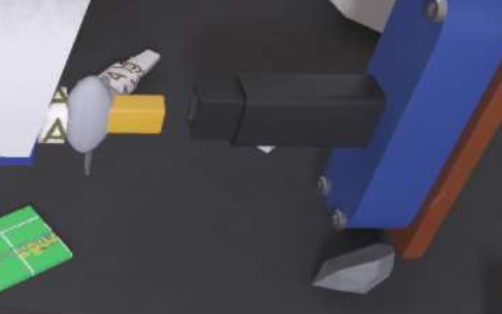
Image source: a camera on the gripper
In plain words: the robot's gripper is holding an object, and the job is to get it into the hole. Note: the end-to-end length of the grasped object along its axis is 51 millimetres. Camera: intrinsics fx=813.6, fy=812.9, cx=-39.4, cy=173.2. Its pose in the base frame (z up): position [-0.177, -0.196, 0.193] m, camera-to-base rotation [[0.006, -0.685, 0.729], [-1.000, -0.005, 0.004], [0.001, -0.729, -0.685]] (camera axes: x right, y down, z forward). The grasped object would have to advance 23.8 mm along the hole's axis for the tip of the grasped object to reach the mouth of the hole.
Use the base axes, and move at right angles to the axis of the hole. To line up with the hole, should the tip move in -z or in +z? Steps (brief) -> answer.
Move down in the image ≈ -1.6 mm, along [-0.63, 0.00, -0.78]
Move away from the camera ≈ 59.8 mm, along [0.78, 0.00, -0.63]
z: -1.6 × -0.78 + 59.8 × -0.63 = -36.4 mm
So: -z
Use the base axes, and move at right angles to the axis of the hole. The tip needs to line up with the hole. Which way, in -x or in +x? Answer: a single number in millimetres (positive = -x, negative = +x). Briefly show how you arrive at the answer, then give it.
Move down in the image ≈ -1.6 mm, along [-0.63, 0.00, -0.78]
Move away from the camera ≈ 59.8 mm, along [0.78, 0.00, -0.63]
x: -1.6 × -0.63 + 59.8 × 0.78 = 47.7 mm
So: -47.7
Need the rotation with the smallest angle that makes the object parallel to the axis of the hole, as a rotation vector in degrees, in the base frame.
[0, 0, 2]
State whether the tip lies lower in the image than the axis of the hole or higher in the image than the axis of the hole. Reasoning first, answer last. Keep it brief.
Tip at (161, 116), hole at (193, 110)
Gap along the axis ≈ 23.8 mm
Pushed straight in, it lands at (269, 117)
Its miss has a component of 6.2 px down in the image
Scale that way ≈ 3.9 px/mm
Offset = 6.2 / 3.9 = 1.6 mm
So: lower
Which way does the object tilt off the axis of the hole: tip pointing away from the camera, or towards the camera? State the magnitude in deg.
1° towards
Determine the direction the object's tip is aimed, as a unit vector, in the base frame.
[-0.03, -1.00, 0.01]
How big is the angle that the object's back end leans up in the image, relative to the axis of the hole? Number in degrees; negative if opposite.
1
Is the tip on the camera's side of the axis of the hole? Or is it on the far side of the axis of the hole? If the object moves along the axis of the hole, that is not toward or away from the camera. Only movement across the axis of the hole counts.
camera's side
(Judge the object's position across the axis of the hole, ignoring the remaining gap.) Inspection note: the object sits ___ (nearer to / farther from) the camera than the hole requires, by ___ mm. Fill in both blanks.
Nearer to, 59.8 mm
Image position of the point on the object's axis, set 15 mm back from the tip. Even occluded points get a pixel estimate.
(92, 115)
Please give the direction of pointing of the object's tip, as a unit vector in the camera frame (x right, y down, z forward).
[1.00, 0.02, -0.03]
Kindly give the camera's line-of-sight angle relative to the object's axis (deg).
78
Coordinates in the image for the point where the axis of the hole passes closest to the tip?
(112, 110)
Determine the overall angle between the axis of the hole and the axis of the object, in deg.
2
